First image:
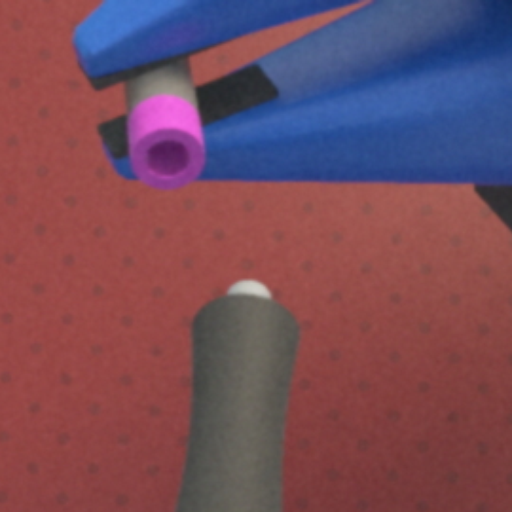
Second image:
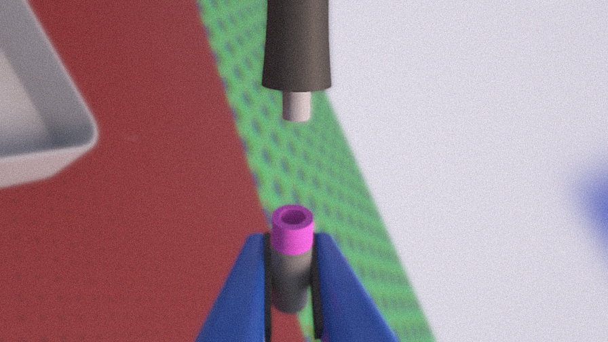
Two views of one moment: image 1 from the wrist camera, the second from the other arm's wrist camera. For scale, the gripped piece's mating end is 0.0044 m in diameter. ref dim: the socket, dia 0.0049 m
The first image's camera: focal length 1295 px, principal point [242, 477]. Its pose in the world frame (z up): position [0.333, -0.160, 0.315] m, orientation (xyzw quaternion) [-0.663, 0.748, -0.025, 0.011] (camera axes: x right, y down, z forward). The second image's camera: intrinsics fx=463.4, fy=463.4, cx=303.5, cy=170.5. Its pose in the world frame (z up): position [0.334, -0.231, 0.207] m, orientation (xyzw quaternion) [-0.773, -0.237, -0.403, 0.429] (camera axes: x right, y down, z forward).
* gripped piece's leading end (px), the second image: [295, 118]
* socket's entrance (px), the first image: [168, 159]
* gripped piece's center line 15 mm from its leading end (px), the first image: [238, 409]
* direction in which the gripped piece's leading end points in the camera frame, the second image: [-0.02, 0.93, 0.36]
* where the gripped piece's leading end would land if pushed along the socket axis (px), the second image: [291, 237]
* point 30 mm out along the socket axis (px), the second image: [298, 66]
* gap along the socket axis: 23.8 mm
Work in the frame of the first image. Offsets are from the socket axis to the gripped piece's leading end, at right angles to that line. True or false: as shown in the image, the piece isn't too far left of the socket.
True
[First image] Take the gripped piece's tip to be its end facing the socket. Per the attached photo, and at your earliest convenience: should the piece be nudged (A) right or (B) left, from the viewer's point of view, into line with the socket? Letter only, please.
B
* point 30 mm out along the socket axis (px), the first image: [192, 347]
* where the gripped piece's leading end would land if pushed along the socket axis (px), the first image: [223, 152]
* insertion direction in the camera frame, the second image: [-0.04, 0.85, 0.53]
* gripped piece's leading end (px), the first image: [249, 295]
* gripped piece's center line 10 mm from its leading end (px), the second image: [297, 52]
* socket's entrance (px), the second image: [292, 216]
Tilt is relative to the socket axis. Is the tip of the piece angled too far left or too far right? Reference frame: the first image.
Too far right
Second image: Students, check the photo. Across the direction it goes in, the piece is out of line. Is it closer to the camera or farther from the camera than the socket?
Closer
